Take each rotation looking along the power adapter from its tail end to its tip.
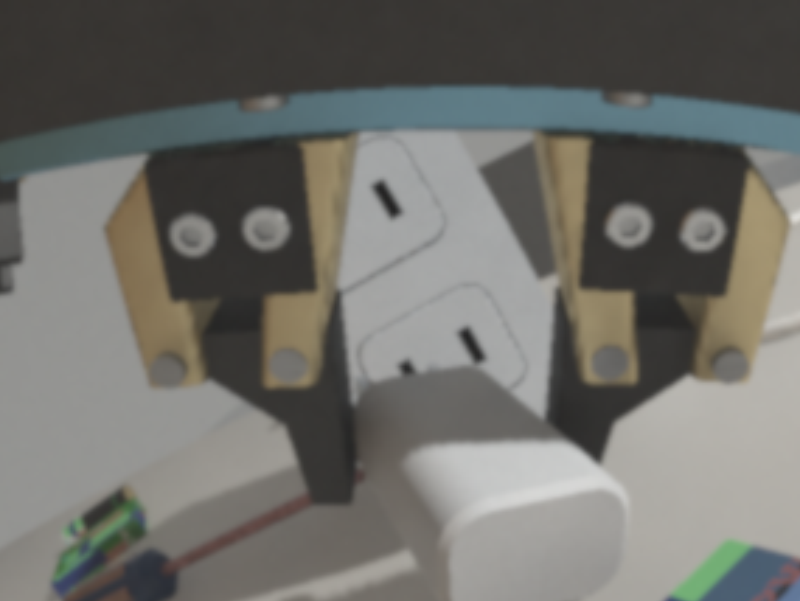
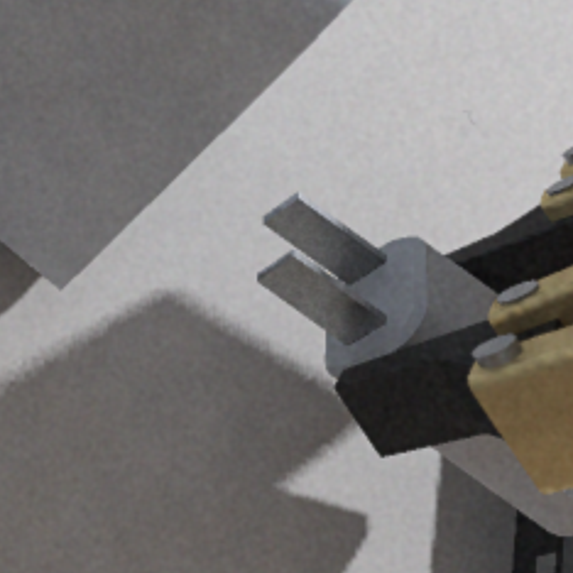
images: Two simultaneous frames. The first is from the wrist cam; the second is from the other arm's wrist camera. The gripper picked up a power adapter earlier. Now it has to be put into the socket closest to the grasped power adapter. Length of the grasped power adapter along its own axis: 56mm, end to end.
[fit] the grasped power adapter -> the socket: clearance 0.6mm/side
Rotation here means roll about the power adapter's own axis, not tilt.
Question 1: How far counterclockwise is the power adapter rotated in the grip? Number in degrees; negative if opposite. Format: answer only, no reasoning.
2
